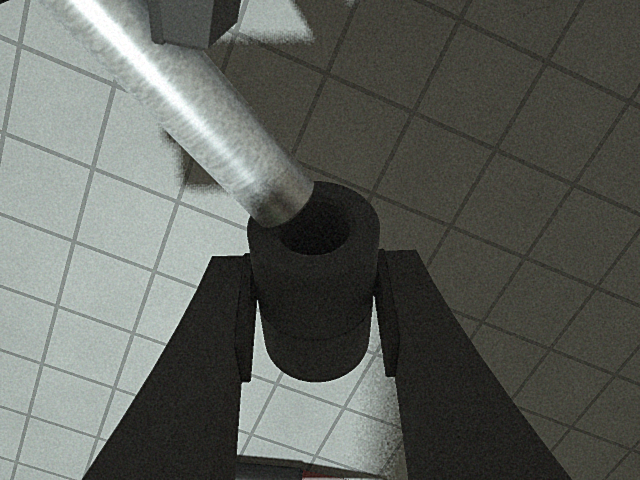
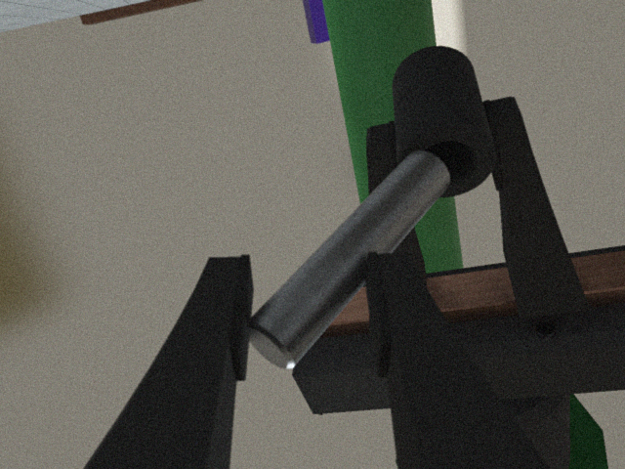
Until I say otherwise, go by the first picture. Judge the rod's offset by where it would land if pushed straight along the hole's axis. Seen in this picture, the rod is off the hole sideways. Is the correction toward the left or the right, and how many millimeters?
Toward the right, 3 mm

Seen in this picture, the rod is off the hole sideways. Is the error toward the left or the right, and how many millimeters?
Toward the left, 3 mm

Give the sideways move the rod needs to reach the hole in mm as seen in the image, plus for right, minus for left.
+3 mm

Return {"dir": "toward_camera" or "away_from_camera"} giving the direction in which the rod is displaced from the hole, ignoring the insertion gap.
{"dir": "away_from_camera"}

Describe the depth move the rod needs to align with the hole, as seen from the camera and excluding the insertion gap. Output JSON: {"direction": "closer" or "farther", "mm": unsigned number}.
{"direction": "closer", "mm": 2}

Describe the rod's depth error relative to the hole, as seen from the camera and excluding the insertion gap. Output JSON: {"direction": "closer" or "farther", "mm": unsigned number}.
{"direction": "farther", "mm": 2}

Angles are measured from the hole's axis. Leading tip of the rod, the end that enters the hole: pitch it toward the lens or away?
Away

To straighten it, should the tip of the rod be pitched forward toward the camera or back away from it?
The tip should be pitched back away from the camera.

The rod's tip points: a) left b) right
b
